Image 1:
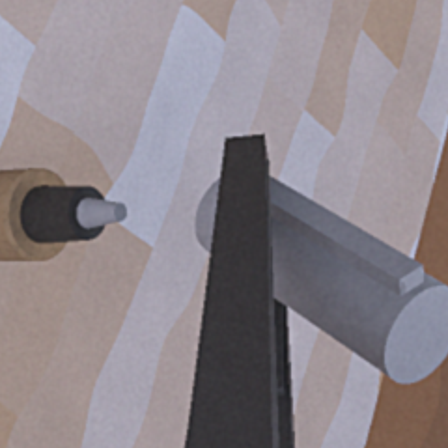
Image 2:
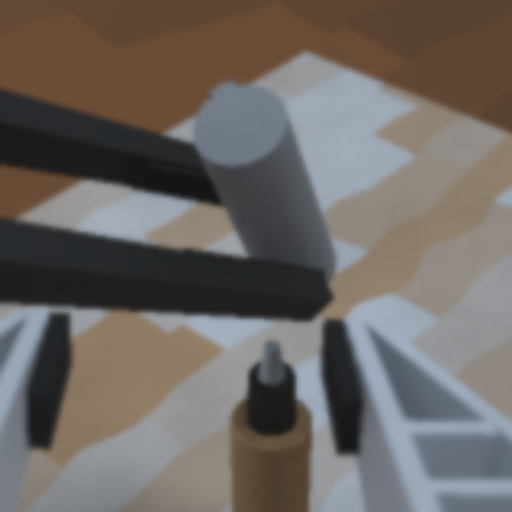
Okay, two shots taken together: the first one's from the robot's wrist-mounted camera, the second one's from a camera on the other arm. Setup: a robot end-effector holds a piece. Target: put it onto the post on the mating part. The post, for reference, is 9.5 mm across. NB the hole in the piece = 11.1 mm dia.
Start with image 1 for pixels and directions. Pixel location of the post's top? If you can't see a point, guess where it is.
[120, 212]

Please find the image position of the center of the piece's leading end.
[230, 211]

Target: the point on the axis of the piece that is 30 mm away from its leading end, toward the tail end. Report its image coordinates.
[370, 300]

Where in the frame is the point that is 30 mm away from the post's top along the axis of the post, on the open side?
[274, 207]

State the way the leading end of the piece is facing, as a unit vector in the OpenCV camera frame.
[-0.62, -0.32, 0.72]

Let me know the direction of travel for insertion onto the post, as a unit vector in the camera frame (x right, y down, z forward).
[-0.78, 0.08, 0.62]

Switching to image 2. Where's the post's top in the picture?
[272, 345]

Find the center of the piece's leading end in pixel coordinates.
[296, 265]

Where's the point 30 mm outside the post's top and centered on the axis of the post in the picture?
[273, 204]

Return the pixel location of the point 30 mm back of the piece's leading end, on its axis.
[255, 164]

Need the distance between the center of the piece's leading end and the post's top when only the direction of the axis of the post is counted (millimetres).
18.6 mm

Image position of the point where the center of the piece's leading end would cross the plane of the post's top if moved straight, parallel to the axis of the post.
[294, 349]

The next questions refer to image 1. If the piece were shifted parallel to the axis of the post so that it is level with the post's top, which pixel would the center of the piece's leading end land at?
[139, 213]

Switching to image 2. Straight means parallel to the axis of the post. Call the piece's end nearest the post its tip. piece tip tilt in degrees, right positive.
12

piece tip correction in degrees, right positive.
-12

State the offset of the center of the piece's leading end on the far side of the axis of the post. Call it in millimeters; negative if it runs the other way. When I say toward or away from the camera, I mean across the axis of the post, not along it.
-1.0

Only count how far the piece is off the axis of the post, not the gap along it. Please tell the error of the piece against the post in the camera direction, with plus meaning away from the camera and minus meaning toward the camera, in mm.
-1.0 mm

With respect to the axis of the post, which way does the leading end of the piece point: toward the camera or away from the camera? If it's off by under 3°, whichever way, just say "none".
Away

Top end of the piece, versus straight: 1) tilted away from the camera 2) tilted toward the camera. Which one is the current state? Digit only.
2

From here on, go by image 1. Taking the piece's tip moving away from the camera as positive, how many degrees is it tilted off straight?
10°

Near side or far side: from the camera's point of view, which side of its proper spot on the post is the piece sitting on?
Far side

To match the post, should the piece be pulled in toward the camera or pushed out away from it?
Pulled in
